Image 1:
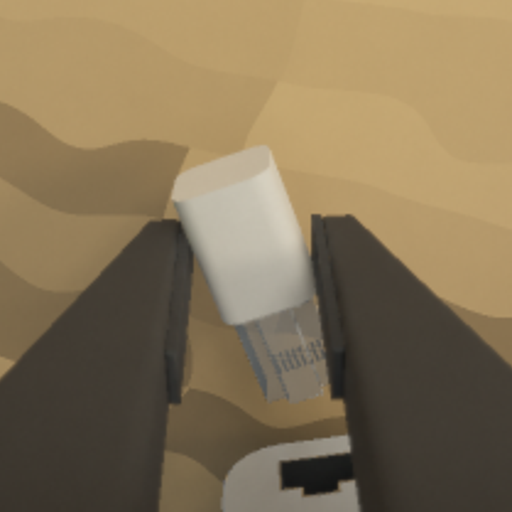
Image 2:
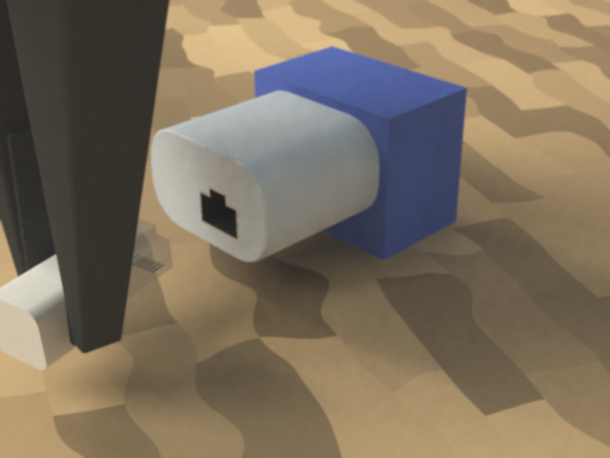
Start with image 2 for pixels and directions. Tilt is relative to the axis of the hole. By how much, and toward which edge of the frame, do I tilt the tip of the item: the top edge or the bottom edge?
8° toward the bottom edge

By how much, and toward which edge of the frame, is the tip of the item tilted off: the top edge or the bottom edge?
8° toward the top edge

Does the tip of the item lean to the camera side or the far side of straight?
It leans to the far side, by 8°.

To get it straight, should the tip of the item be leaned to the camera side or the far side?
Lean it 8° to the camera side.
